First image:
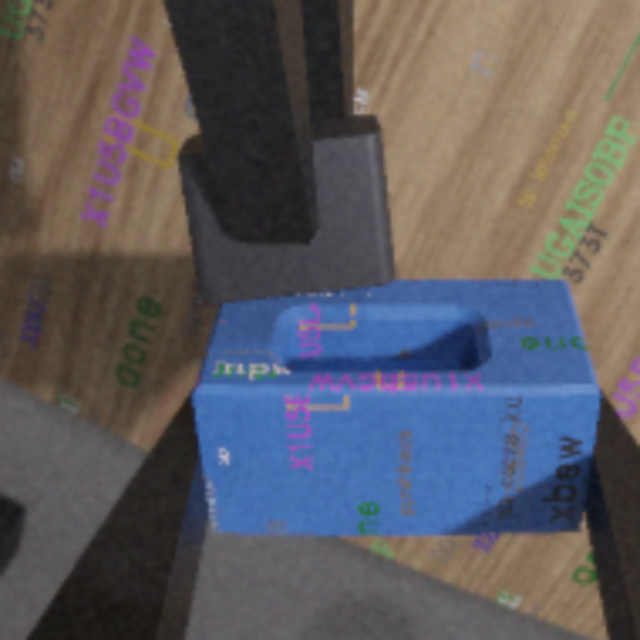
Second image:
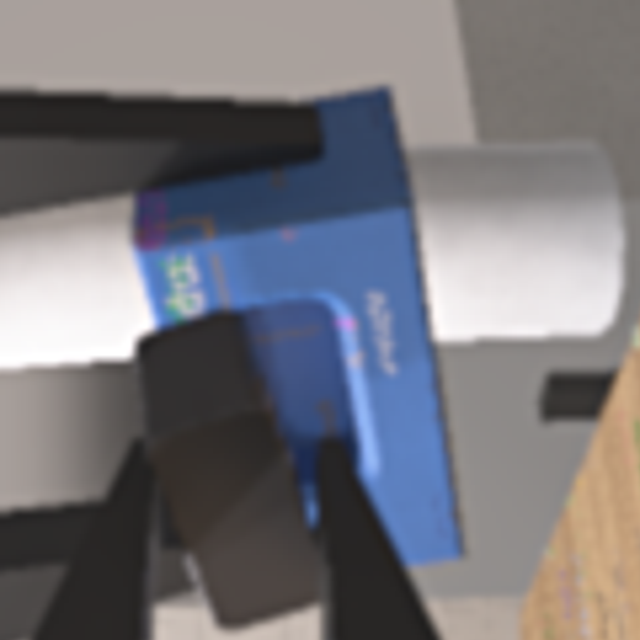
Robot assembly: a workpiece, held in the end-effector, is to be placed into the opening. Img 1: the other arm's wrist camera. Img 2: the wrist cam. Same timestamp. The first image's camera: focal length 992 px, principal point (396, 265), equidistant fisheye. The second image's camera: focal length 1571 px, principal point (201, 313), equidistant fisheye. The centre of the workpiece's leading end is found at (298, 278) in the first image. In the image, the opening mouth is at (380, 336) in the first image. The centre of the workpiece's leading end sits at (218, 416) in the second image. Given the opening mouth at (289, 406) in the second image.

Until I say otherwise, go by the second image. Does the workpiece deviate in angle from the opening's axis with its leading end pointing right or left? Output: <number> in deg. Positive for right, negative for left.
-7

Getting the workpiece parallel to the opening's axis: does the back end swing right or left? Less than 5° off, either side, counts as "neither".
Left

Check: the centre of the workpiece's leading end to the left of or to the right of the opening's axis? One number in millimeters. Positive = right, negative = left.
-8.5

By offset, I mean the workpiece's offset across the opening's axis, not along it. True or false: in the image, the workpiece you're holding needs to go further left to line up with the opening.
False

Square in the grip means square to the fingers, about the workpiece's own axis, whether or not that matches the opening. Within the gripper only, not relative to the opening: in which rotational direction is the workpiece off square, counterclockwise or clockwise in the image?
Counterclockwise

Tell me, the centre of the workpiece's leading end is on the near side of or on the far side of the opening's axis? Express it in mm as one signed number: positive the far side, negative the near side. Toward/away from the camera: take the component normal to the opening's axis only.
-10.2

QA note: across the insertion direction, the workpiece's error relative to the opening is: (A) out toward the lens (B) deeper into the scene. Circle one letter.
A

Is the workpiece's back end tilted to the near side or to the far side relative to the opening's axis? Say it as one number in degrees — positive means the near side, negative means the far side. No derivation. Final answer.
6

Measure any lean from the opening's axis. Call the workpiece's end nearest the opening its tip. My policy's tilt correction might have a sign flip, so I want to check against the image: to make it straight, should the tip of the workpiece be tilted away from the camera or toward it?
The tip should be tilted toward the camera.

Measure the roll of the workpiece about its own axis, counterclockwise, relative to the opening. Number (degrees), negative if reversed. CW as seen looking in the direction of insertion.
5

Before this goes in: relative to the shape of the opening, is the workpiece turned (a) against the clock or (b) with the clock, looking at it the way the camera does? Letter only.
a

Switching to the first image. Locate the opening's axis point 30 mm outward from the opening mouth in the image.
(379, 156)

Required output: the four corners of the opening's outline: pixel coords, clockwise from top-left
(288, 310), (474, 310), (481, 365), (278, 365)

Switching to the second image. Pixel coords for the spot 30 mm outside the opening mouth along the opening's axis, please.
(299, 576)

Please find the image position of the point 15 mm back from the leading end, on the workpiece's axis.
(235, 492)

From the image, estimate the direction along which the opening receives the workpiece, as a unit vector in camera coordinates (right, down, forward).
[0.01, -0.58, 0.82]

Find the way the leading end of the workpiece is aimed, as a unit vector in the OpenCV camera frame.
[-0.11, -0.47, 0.87]

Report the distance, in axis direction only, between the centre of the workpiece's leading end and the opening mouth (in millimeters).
14.1 mm

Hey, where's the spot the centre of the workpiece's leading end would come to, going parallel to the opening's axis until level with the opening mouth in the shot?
(218, 343)

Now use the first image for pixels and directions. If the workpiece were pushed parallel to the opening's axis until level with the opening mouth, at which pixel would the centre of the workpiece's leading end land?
(303, 361)

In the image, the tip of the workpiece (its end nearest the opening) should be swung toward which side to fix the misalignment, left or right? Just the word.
left
